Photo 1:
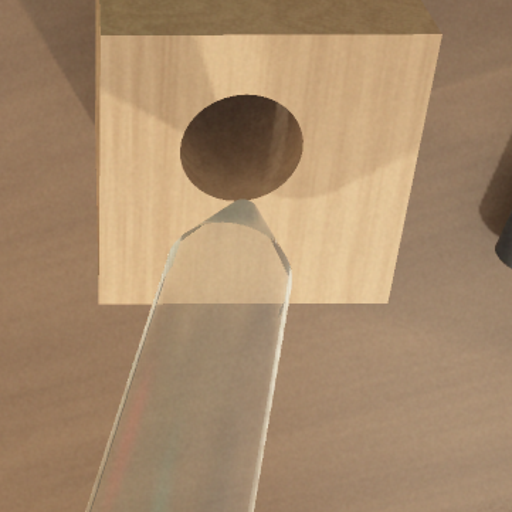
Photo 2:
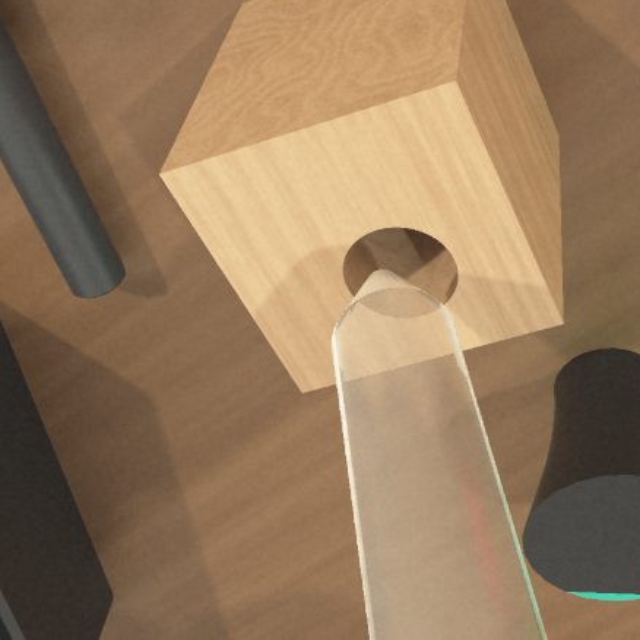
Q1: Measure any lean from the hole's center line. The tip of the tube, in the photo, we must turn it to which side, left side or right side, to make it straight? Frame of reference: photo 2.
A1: right

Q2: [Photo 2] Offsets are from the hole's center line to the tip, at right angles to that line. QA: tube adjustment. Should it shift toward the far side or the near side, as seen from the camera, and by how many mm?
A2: Far side, 3.9 mm

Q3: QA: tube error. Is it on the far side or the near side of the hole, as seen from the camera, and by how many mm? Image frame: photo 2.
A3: Near side, 3.9 mm

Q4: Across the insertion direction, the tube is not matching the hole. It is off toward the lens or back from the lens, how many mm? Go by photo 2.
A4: Toward the lens, 3.9 mm.

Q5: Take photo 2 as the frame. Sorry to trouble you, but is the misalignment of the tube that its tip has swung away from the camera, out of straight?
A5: Yes

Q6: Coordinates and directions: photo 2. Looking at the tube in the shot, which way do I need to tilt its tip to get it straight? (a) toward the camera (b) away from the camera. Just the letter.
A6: a

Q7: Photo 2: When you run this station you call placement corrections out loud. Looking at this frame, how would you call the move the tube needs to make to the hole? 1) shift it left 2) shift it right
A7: 2
